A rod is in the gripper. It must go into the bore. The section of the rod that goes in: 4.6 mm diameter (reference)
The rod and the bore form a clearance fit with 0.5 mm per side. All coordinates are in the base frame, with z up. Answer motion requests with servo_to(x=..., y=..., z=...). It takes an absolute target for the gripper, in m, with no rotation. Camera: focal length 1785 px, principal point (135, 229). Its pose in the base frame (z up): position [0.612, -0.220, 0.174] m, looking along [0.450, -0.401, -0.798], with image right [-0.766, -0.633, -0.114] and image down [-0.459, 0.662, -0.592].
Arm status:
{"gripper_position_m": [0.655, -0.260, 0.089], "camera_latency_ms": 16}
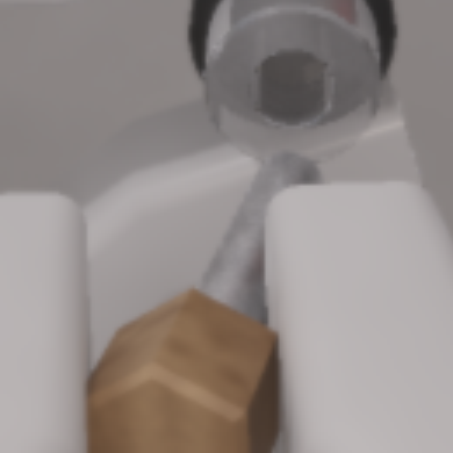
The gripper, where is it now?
[0.655, -0.260, 0.089]

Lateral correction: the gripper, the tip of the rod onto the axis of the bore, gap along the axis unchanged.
servo_to(x=0.656, y=-0.261, z=0.092)
